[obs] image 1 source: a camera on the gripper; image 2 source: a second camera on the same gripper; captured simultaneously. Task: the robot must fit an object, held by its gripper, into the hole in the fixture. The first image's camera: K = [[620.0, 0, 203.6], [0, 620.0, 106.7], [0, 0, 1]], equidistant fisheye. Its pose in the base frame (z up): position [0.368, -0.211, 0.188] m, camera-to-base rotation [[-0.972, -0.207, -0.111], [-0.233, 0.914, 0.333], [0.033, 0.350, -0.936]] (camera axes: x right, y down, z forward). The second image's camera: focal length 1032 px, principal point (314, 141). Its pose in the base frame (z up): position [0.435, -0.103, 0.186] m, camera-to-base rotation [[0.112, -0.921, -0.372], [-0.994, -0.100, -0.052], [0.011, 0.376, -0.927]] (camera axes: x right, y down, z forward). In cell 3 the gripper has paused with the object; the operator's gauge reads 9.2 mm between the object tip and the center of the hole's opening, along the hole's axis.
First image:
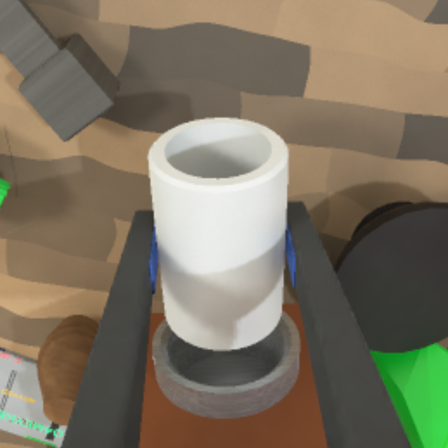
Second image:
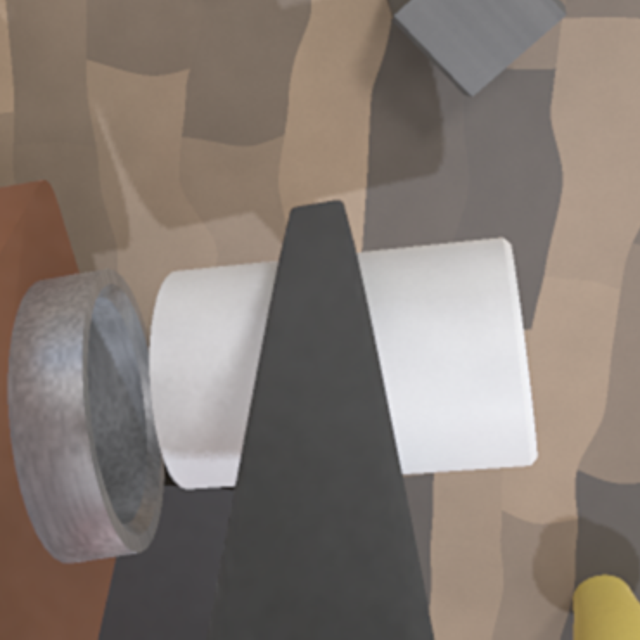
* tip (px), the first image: (223, 306)
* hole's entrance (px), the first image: (225, 340)
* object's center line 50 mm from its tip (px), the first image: (218, 173)
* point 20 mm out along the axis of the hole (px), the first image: (222, 290)
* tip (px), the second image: (184, 377)
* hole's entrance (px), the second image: (127, 405)
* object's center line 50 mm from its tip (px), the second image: (477, 352)
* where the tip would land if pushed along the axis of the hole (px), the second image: (132, 385)
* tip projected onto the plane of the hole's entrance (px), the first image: (224, 328)
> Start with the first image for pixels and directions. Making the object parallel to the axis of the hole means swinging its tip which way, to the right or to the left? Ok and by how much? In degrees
right, 1.0°
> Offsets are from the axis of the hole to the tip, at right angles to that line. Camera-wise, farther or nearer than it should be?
Farther
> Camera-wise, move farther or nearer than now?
Nearer
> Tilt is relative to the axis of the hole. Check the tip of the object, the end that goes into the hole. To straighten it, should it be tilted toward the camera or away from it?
Toward the camera
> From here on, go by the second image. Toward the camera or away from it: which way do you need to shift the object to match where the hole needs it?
Toward
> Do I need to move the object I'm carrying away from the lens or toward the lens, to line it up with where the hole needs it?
I need to move it toward the lens.
